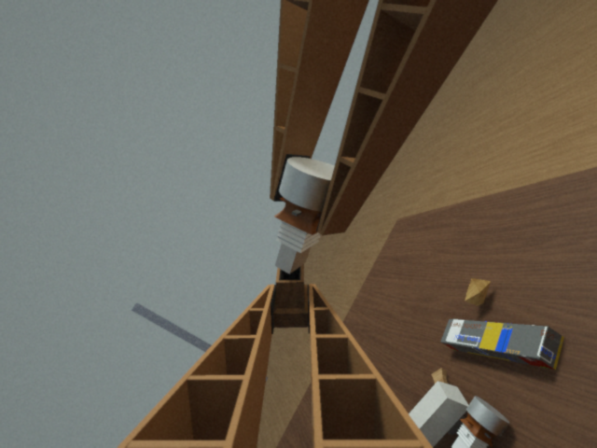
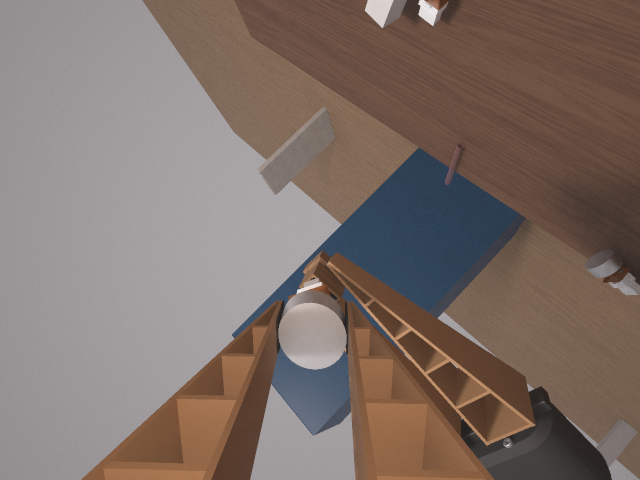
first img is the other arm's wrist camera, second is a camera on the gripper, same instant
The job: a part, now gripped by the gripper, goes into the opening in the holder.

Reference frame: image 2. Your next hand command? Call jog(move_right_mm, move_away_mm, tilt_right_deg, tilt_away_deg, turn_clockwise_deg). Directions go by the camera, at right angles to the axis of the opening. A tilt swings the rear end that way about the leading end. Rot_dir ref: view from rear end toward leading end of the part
jog(1.6, 0.7, -7, 16, -28)
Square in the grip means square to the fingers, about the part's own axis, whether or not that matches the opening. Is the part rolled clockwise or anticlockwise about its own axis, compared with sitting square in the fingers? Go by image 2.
Anticlockwise
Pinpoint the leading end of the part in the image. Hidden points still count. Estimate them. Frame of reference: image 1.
(290, 264)
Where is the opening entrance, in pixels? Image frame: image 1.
(290, 270)
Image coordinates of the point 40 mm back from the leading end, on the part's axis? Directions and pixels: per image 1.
(316, 183)
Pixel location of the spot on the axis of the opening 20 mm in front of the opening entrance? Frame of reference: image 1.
(289, 230)
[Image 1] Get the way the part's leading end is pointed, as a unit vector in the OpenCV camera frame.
[-0.27, 0.89, 0.37]
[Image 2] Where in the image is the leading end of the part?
(316, 292)
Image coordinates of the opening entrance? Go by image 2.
(320, 292)
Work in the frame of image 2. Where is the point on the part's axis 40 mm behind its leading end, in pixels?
(313, 329)
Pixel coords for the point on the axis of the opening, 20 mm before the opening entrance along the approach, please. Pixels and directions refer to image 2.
(310, 316)
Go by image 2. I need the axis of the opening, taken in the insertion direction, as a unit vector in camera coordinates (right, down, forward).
[0.23, -0.44, 0.87]
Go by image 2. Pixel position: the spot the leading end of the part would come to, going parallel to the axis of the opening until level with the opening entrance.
(317, 290)
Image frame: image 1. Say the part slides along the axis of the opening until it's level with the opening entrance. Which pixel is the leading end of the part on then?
(290, 268)
